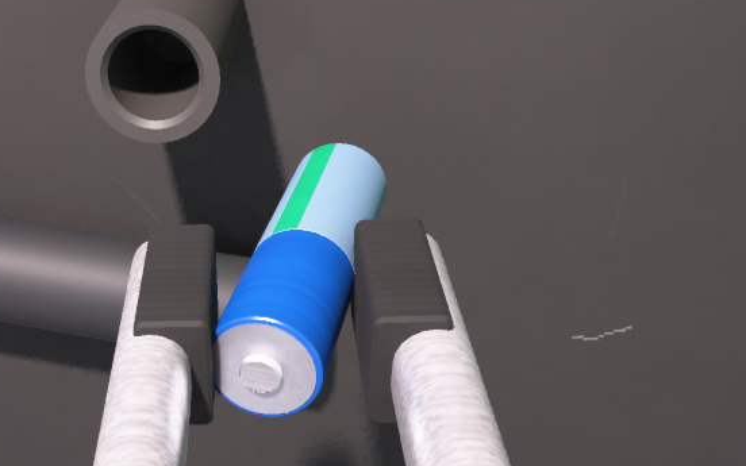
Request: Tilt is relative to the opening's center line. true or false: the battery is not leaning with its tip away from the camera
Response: true

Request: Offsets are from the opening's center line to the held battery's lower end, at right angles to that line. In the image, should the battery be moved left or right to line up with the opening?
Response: Left

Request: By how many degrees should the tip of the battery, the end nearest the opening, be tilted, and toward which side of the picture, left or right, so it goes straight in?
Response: 9° to the left

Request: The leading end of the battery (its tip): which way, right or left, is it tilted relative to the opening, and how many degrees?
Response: Right, 9°

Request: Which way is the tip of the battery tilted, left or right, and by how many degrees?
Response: Right, 9 degrees

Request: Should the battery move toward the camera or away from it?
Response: toward

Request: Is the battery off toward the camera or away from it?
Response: away

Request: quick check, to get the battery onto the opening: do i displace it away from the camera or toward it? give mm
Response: toward the camera, 6.5 mm
